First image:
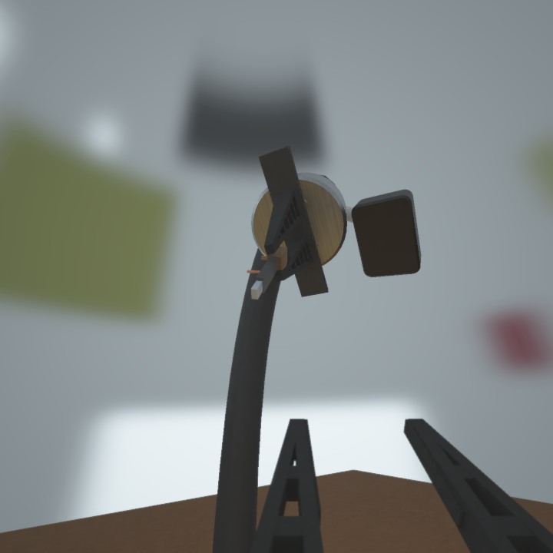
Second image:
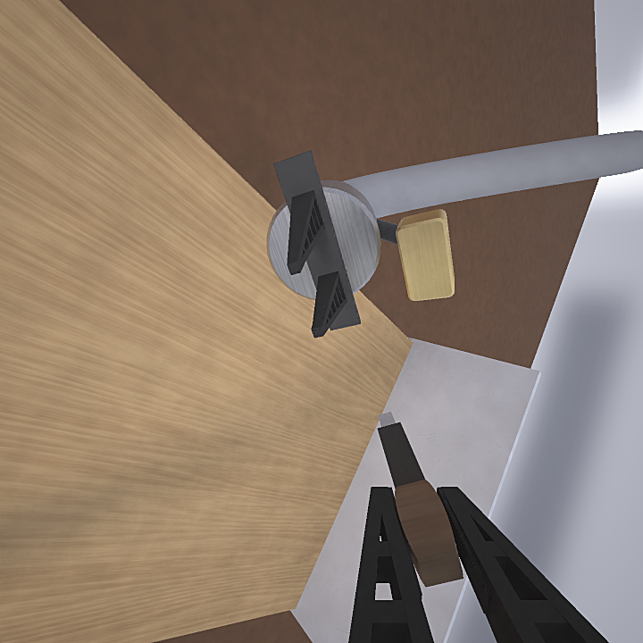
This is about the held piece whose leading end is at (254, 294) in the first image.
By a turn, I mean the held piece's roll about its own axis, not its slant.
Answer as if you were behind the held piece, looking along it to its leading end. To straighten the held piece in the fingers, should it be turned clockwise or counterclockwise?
Clockwise

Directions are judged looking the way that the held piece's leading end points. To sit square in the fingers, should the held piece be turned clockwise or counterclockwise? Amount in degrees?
Clockwise, 17 deg
